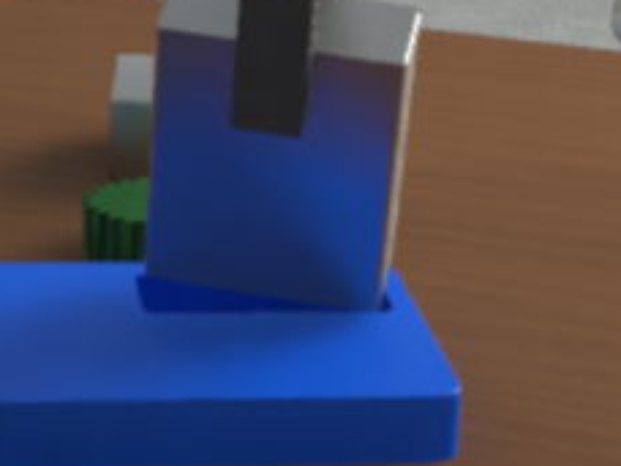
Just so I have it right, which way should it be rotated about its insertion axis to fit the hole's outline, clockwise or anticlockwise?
Anticlockwise
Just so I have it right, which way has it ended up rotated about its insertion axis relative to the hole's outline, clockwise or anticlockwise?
Clockwise
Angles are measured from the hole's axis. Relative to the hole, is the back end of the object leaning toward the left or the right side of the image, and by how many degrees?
Toward the right side, 2 degrees
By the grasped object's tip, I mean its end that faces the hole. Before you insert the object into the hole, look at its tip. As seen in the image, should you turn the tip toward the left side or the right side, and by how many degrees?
The right side, 2 degrees
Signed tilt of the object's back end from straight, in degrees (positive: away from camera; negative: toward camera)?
-18°
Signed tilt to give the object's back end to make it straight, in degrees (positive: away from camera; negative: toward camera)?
+18°
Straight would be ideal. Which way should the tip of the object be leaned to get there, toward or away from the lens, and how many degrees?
Toward the lens, 18°
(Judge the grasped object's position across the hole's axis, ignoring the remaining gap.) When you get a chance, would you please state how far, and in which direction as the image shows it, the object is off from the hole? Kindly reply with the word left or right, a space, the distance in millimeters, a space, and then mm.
right 1.3 mm
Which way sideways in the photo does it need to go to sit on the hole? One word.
left
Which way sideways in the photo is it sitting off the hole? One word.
right
